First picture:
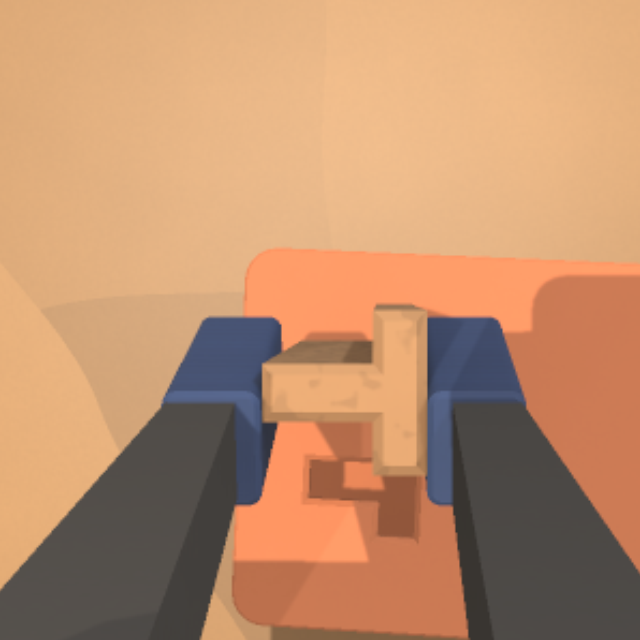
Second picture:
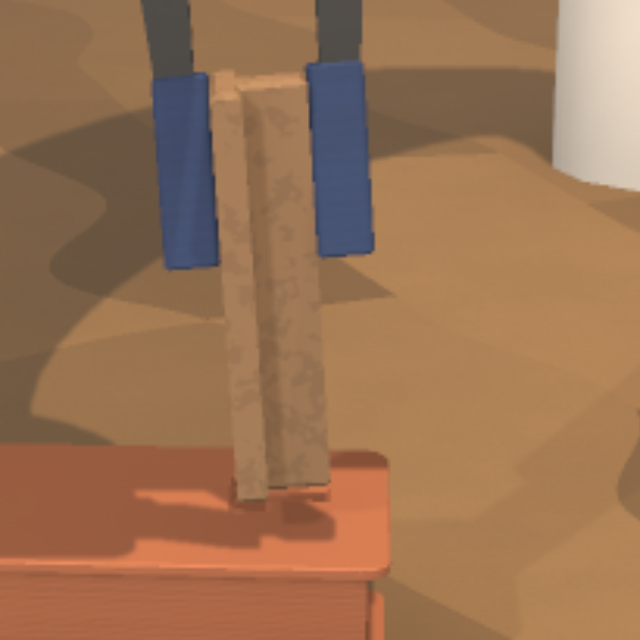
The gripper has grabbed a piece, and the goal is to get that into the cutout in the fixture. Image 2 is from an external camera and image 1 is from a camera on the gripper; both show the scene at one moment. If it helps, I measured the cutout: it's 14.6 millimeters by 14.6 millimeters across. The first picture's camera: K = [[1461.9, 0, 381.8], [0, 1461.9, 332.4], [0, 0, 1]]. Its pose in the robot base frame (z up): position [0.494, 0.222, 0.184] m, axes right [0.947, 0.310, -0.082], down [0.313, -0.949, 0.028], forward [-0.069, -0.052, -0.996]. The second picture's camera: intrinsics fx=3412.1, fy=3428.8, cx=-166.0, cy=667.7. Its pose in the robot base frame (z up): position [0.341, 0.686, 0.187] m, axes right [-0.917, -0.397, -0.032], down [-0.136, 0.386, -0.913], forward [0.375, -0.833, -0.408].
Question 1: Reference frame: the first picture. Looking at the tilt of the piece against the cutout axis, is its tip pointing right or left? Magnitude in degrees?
Left, 5°
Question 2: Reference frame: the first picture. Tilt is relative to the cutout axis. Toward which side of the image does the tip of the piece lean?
Left
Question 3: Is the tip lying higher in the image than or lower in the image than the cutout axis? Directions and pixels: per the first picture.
Higher
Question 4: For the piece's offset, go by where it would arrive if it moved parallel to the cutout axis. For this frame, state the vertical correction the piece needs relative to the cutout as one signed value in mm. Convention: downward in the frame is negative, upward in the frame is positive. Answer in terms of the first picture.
-17.0 mm
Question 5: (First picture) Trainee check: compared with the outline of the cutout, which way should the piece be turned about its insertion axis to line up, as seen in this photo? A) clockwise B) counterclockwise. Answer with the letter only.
A
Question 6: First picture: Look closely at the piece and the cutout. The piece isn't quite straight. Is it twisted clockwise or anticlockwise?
anticlockwise
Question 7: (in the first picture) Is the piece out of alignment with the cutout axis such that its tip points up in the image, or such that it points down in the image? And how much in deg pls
0°
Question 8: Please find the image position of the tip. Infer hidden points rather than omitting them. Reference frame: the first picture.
[356, 359]
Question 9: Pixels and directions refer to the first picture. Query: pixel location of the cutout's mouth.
[362, 482]
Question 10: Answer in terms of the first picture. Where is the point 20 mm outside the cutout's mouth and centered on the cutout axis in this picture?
[346, 503]
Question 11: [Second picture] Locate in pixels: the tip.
[283, 485]
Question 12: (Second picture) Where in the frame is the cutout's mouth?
[280, 492]
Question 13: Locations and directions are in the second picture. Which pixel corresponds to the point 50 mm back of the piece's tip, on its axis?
[263, 170]
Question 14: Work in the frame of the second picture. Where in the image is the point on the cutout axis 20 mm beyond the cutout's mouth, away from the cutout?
[283, 373]
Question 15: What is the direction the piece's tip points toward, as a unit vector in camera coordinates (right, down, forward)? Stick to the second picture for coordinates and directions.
[0.11, 0.91, 0.40]
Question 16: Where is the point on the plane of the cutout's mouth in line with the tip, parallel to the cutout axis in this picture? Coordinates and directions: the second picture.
[282, 532]
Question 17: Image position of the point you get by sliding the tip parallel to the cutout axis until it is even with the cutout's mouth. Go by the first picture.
[362, 356]
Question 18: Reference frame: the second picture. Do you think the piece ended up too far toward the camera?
Yes
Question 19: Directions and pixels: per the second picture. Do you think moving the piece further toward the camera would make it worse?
Yes
